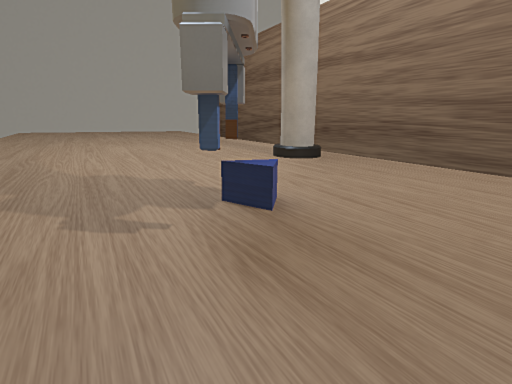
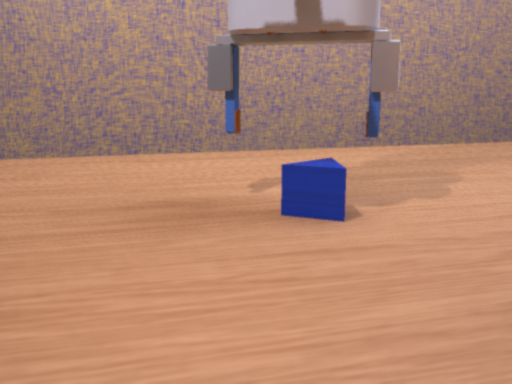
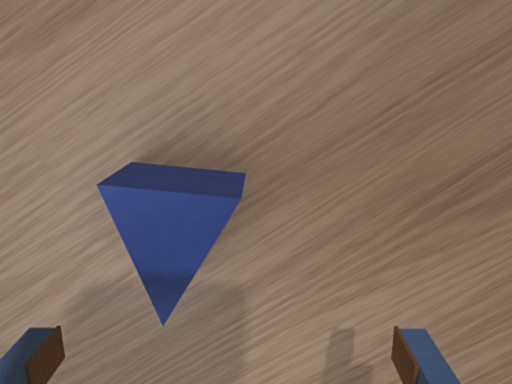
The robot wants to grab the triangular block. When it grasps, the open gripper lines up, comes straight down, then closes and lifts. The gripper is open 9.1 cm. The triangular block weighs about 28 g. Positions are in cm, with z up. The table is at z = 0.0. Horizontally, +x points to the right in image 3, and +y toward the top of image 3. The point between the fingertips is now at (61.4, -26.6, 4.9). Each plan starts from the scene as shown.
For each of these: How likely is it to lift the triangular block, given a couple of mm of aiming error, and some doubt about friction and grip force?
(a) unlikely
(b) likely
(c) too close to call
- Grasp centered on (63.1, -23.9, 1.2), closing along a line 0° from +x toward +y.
a
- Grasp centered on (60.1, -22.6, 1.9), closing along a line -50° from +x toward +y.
c
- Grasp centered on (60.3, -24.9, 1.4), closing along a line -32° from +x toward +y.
b
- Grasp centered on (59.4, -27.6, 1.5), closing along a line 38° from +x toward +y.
a
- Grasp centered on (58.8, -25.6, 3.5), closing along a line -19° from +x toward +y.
a
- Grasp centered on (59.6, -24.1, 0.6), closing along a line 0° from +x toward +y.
b
